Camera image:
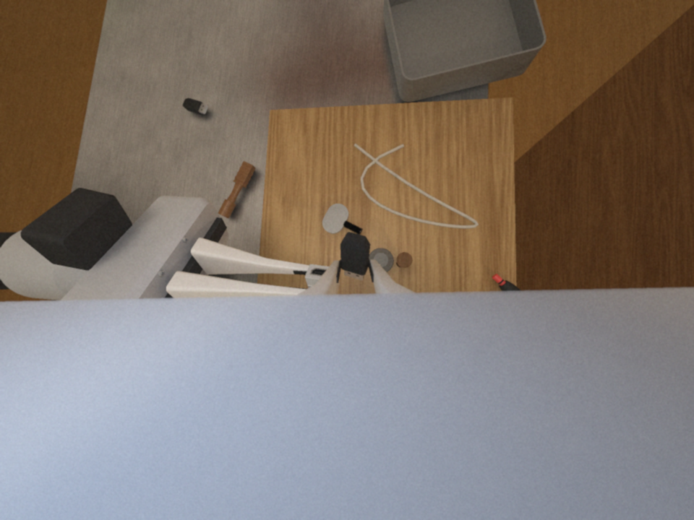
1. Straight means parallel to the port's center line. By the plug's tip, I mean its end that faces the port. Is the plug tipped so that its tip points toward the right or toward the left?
Its tip points toward the left.
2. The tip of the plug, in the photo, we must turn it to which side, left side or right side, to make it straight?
right
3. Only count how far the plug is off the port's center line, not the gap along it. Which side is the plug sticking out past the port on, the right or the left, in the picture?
right
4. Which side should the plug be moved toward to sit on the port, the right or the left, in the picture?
left
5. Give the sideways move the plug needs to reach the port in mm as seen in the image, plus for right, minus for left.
-23.8 mm
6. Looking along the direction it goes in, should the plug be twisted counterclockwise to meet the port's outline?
Yes.
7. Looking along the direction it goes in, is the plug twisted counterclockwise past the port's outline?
No.
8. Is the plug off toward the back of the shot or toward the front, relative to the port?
Toward the front
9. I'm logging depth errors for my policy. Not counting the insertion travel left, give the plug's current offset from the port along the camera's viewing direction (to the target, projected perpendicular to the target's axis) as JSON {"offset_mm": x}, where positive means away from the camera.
{"offset_mm": -12.3}
